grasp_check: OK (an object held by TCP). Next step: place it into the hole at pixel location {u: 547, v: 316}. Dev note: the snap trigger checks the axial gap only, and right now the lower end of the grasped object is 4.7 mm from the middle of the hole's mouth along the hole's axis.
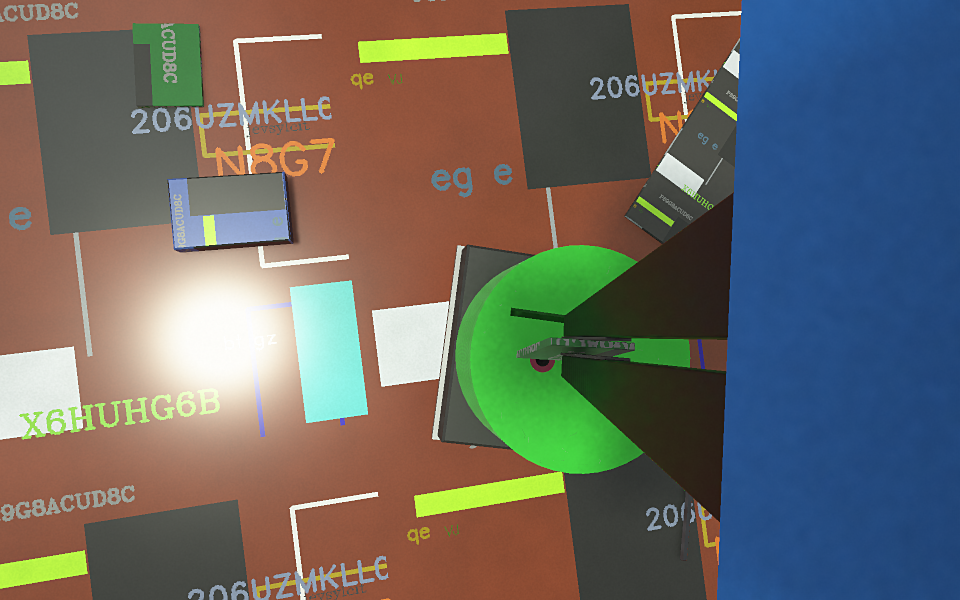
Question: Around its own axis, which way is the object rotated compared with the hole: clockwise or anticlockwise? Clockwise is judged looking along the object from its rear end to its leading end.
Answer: anticlockwise

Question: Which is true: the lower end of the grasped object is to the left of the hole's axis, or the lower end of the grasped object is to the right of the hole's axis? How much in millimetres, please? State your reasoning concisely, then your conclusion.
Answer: Leading end at [553, 356], hole at [547, 316]
Gap along the axis ≈ 4.7 mm
Pushed straight in, it lands at [549, 356]
Its miss has a component of 1.7 px to the right
Scale that way ≈ 3.05 px/mm
Offset = 1.7 / 3.05 = 0.6 mm
Answer: right, 0.6 mm

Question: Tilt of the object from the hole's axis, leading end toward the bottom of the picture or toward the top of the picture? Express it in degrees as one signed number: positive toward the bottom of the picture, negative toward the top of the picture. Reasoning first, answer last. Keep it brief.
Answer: Leading end at [553, 356]
30 mm back along its center line: [590, 344]
If it were straight, that would be at [583, 360]
The difference has a component of 15.6 px toward the top of the picture
At about 3.75 px/mm, that's 15.6 / 3.75 = 4.2 mm
Its rear end leans asin(4.2 / 30) = 8° that way, so its leading end points toward the bottom of the picture
Answer: 8

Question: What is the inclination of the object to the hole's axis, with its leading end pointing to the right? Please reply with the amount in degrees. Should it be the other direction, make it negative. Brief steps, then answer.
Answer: Leading end at [553, 356]
30 mm back along its center line: [590, 344]
If it were straight, that would be at [583, 360]
The difference has a component of 7.3 px to the right
At about 3.6 px/mm, that's 7.3 / 3.6 = 2.0 mm
Its rear end leans asin(2.0 / 30) = 4° that way, so its leading end points to the left
Answer: -4

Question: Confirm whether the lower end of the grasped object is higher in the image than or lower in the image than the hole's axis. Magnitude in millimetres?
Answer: lower, 12.6 mm

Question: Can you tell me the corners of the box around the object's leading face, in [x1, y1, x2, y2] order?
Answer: [516, 351, 589, 362]

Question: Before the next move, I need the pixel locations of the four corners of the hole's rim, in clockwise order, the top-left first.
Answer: [511, 307], [585, 317], [584, 325], [510, 315]

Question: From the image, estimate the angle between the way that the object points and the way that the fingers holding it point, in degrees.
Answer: 9°

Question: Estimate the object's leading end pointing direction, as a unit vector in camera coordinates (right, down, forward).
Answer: [-0.22, 0.17, 0.96]

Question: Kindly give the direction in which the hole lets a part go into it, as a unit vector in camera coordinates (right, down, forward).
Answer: [-0.15, 0.04, 0.99]
